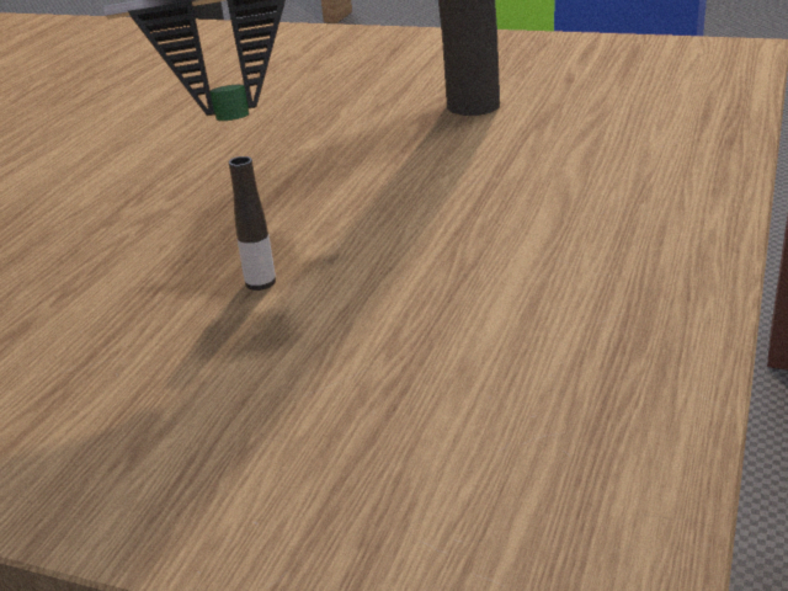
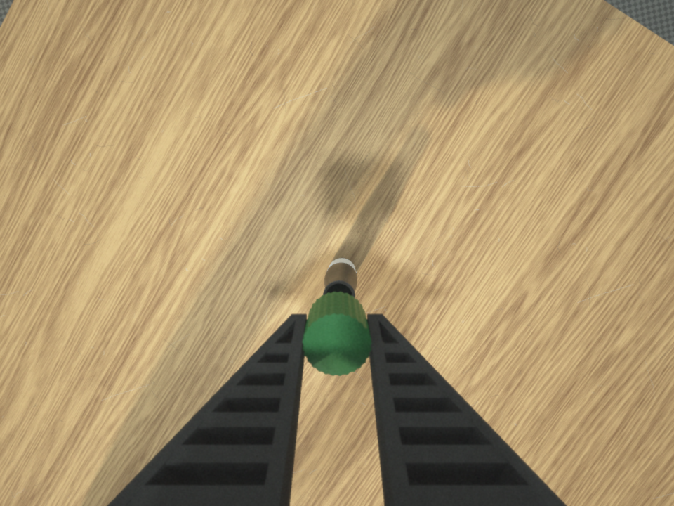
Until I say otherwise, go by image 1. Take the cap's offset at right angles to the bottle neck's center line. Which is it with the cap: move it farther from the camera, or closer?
Move it closer to the camera, 1.6 mm.
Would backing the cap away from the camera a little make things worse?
Yes
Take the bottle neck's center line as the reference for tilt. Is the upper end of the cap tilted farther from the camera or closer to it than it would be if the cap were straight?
farther
